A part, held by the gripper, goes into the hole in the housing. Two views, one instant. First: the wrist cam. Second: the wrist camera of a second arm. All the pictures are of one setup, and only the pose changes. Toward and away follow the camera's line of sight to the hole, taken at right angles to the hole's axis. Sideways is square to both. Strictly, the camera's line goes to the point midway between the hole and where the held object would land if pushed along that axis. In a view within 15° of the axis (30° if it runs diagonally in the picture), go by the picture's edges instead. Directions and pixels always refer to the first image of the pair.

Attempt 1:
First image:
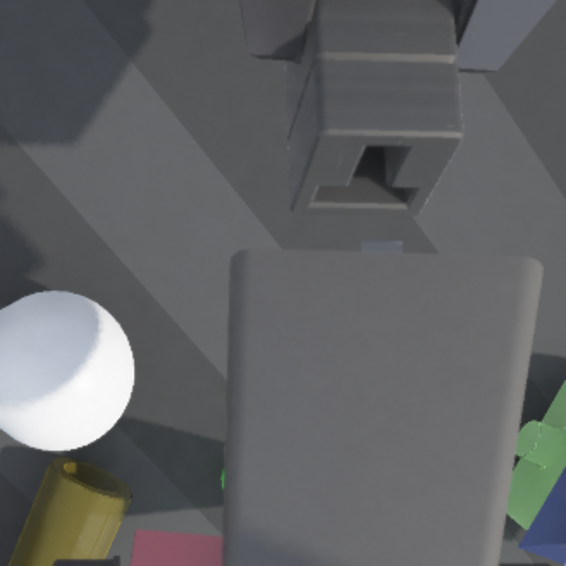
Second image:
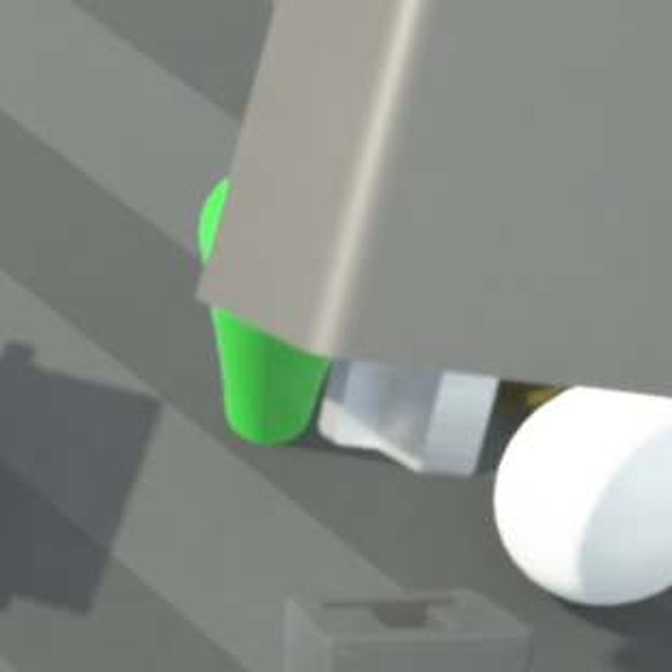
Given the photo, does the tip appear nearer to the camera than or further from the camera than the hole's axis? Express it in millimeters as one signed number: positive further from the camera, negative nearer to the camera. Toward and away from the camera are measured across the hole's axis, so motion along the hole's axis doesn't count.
0.0
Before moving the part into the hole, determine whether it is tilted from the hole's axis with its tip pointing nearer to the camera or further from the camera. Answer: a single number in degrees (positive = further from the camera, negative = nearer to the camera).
9
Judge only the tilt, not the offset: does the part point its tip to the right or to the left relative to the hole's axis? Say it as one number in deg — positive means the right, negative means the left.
7
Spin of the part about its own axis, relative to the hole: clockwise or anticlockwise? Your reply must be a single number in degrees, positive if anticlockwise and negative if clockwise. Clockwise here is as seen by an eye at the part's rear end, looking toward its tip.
12
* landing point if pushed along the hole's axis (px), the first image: (372, 178)

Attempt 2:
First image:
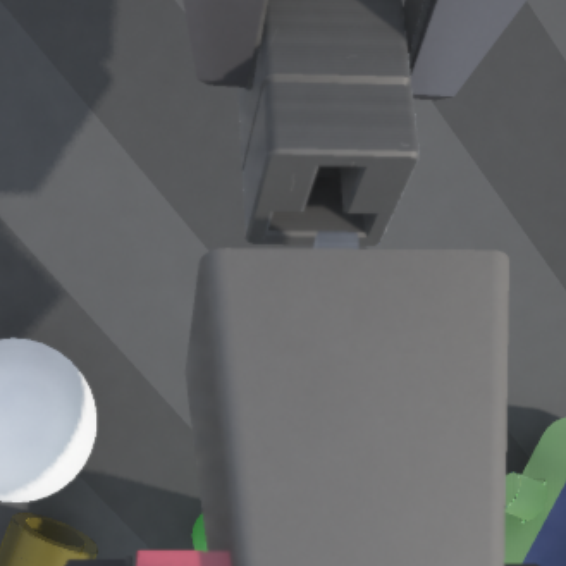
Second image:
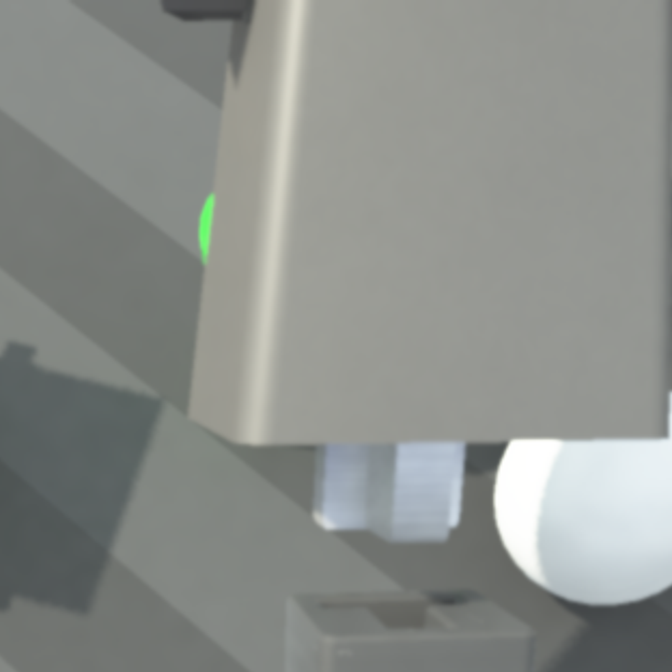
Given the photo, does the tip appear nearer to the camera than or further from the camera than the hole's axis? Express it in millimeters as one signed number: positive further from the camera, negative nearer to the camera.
2.5
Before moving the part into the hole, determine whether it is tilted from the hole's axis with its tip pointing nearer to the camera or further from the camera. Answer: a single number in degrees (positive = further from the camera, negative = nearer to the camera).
0
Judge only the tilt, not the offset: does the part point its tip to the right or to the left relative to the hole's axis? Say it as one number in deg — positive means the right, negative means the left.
1
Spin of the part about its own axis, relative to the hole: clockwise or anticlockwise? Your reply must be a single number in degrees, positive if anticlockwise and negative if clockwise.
2
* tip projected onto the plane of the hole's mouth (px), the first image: (324, 217)

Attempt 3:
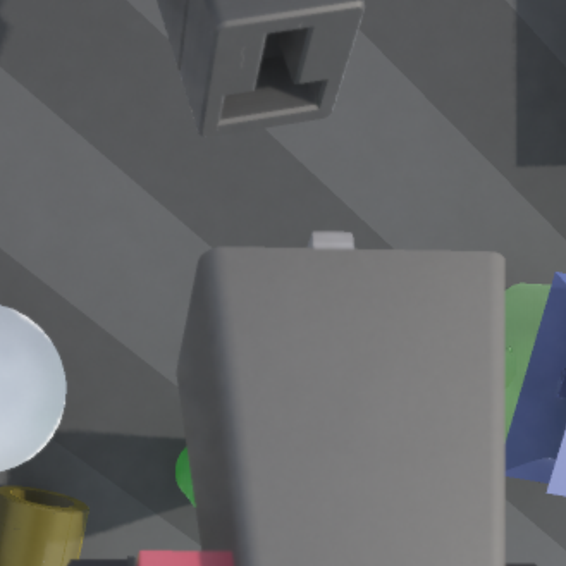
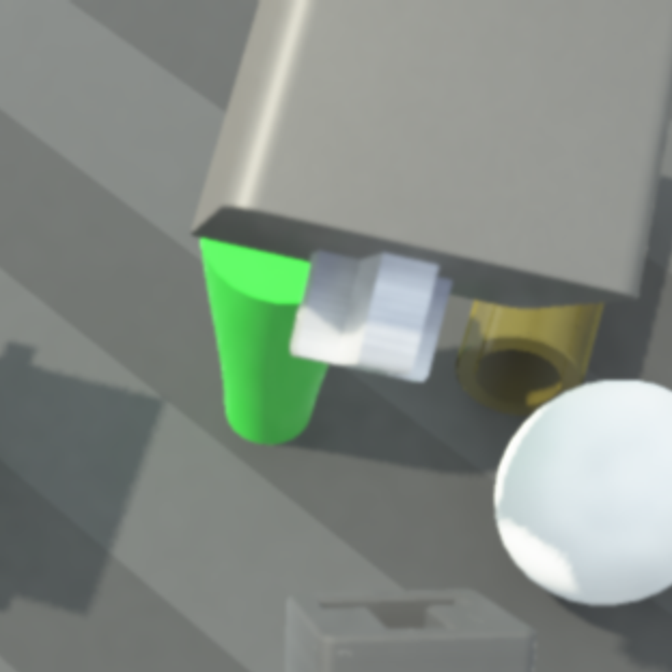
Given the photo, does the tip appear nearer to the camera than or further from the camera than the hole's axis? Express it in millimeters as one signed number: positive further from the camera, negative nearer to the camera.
9.3
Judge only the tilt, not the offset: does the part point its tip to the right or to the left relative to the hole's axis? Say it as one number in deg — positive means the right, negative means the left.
12
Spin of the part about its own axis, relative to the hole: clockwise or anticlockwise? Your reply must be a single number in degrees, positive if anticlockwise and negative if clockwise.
0
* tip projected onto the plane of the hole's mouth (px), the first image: (276, 135)

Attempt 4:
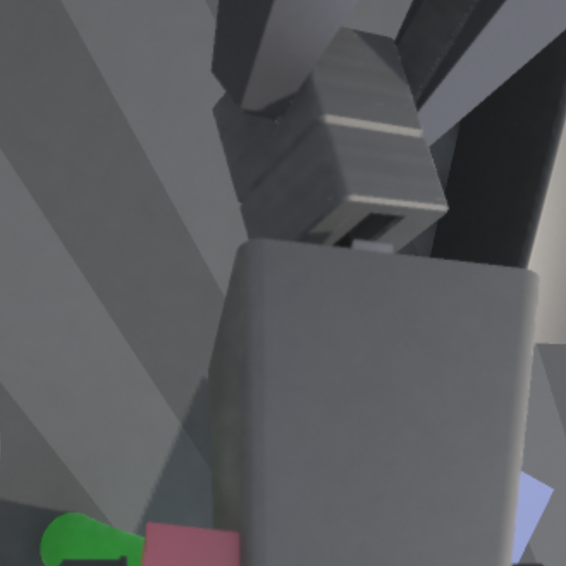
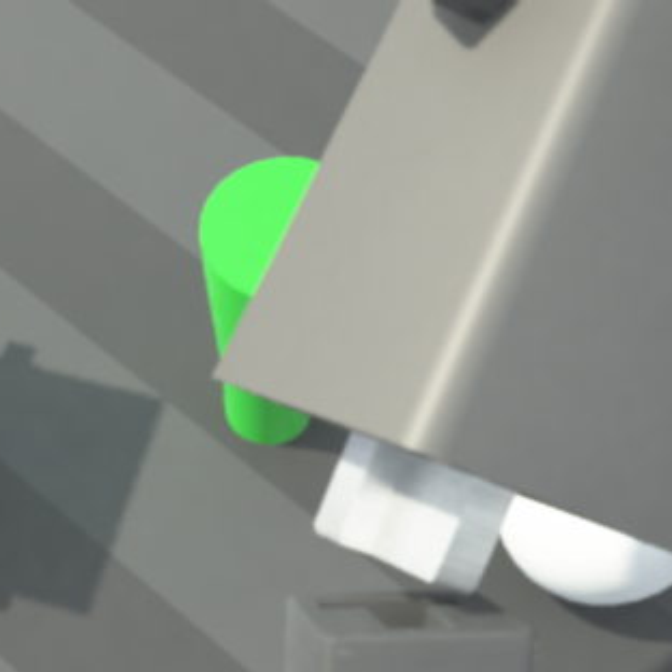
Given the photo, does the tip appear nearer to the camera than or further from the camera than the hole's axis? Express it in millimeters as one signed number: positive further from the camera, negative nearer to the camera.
0.0
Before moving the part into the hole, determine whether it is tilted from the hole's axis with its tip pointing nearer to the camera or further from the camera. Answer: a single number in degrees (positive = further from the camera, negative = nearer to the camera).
16
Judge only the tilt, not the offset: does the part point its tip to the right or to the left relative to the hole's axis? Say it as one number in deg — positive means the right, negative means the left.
15
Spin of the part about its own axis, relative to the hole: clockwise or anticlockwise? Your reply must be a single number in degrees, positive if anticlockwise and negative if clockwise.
25
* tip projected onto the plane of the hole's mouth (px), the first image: (352, 244)
